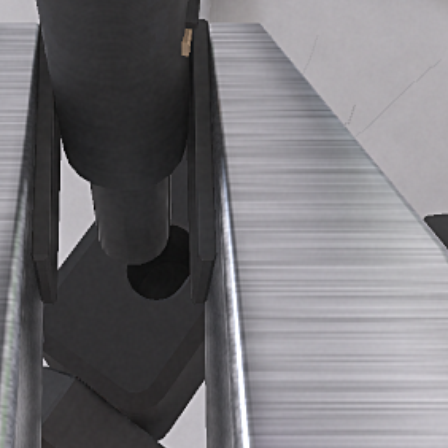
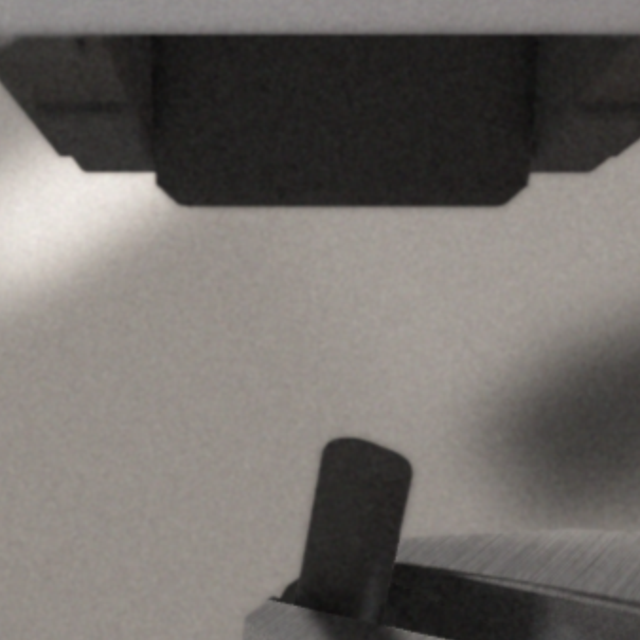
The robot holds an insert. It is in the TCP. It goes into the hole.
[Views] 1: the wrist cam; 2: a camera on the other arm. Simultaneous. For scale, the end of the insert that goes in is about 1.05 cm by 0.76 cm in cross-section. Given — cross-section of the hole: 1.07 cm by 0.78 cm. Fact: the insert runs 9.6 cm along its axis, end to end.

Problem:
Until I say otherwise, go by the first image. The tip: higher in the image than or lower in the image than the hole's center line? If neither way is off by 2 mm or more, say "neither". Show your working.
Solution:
Tip at x=135, y=222, hole at x=162, y=261
Gap along the axis ≈ 29.4 mm
Pushed straight in, it lands at x=144, y=285
Its miss has a component of 24.1 px toward the bottom of the picture
Scale that way ≈ 7.49 px/mm
Offset = 24.1 / 7.49 = 3.2 mm
So: lower

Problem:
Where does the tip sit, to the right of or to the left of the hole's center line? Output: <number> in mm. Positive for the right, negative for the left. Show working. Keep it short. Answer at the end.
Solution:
Tip at x=135, y=222, hole at x=162, y=261
Gap along the axis ≈ 29.4 mm
Pushed straight in, it lands at x=144, y=285
Its miss has a component of 18.2 px to the left
Scale that way ≈ 7.61 px/mm
Offset = 18.2 / 7.61 = 2.4 mm
So: -2.4

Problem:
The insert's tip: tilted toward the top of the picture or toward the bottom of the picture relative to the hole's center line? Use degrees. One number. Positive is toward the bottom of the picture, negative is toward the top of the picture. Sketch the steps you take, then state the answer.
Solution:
Tip at x=135, y=222
30 mm back along its center line: x=121, y=68
If it were straight, that would be at x=121, y=123
The difference has a component of 56.4 px toward the top of the picture
At about 10.72 px/mm, that's 56.4 / 10.72 = 5.3 mm
Its back end leans asin(5.3 / 30) = 10° that way, so its tip points toward the bottom of the picture
So: +10

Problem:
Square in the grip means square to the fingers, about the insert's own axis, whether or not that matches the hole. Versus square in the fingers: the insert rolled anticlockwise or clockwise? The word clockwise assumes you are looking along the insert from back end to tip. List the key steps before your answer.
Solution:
Across its tip, its midline runs from x=102, y=218 to x=168, y=225
Square in the fingers, that would run from x=102, y=223 to x=169, y=221
So it's rolled about 8° clockwise
So: clockwise

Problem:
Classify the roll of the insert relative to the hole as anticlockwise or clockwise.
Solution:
anticlockwise

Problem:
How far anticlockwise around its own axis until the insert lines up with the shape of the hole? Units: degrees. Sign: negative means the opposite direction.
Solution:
-29
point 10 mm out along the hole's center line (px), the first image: x=160, y=240
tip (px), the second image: x=368, y=457
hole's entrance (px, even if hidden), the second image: x=335, y=192
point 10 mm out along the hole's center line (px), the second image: x=334, y=286
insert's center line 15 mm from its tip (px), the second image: x=345, y=571
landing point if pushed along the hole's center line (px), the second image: x=374, y=192
